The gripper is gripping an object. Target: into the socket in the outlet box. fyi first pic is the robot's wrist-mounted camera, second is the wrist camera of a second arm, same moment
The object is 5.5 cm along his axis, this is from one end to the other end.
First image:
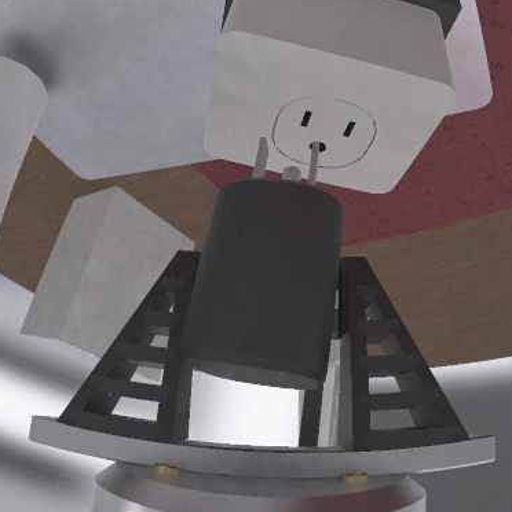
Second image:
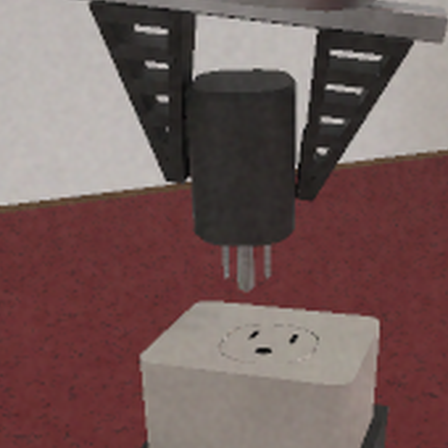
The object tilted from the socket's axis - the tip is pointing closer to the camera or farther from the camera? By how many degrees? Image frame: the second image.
Farther, 3.8 deg
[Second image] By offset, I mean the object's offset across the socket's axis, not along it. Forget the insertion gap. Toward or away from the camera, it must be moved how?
Toward the camera
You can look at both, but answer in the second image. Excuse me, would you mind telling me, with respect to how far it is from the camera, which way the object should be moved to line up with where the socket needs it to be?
Nearer the camera
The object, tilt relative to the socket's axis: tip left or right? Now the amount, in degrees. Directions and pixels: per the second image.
Right, 0.6 deg
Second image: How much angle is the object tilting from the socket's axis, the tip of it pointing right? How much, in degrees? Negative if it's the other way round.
0.6
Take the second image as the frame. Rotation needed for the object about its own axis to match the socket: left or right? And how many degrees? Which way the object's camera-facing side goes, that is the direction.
Left, 15.4 deg
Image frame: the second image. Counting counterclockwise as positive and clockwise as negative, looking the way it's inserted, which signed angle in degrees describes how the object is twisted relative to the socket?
15.4°
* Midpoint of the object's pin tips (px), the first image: (291, 157)
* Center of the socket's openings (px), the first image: (323, 135)
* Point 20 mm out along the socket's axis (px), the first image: (317, 192)
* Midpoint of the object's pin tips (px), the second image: (246, 280)
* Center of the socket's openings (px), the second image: (269, 343)
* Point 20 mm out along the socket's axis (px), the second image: (269, 278)
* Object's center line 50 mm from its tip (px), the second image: (242, 100)
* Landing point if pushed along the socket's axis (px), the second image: (247, 331)
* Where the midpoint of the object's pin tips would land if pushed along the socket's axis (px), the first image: (298, 111)
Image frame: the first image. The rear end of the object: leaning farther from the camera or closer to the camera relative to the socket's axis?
Farther
